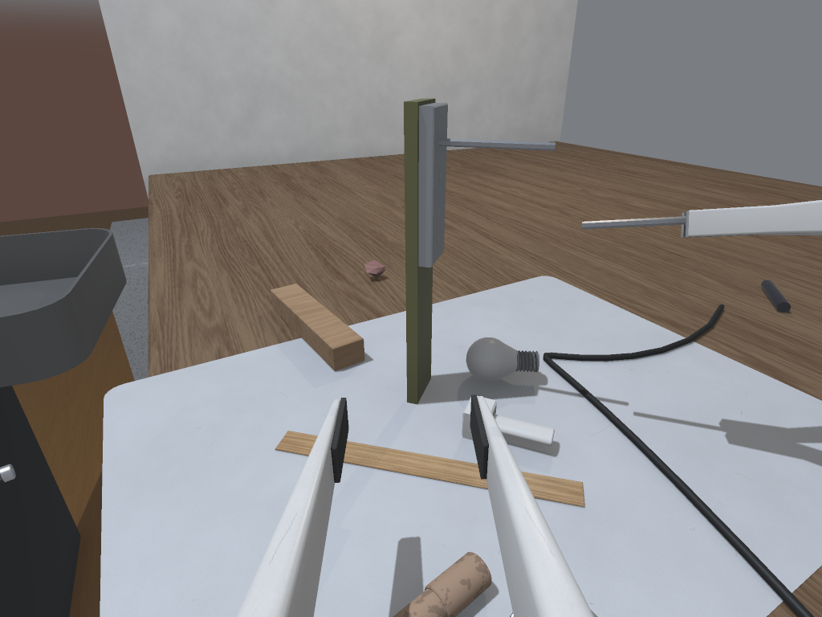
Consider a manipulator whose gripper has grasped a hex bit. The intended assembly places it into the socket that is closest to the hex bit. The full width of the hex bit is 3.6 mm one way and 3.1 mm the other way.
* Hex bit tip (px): (581, 225)
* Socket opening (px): (438, 209)
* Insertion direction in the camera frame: [-0.95, -0.14, 0.29]
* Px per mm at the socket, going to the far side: 0.5
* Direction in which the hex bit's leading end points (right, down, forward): [-0.93, -0.01, 0.36]
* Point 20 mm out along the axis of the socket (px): (476, 212)
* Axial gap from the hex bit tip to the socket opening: 71 mm
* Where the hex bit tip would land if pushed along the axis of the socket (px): (437, 213)
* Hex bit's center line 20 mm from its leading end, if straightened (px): (627, 229)
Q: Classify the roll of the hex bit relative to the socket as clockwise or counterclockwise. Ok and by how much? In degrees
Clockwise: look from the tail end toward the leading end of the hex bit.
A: Hard to tell from this view: probably between 48° clockwise and 12° counterclockwise. A closer look or another angle would help.
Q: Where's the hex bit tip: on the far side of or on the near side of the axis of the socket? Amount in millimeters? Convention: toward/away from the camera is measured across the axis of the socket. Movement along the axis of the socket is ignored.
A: 1 mm to the near side
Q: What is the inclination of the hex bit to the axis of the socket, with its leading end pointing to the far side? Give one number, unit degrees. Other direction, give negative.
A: 3
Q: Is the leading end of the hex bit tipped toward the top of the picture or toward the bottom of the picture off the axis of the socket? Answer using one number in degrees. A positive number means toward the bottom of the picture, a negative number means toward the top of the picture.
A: 8
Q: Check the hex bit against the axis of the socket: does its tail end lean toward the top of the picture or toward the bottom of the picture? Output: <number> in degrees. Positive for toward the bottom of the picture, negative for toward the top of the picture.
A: -8
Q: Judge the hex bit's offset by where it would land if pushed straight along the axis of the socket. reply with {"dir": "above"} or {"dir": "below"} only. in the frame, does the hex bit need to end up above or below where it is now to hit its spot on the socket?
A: {"dir": "above"}
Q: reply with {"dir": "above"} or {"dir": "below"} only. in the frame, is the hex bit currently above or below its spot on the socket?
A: {"dir": "below"}
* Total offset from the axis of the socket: 2 mm
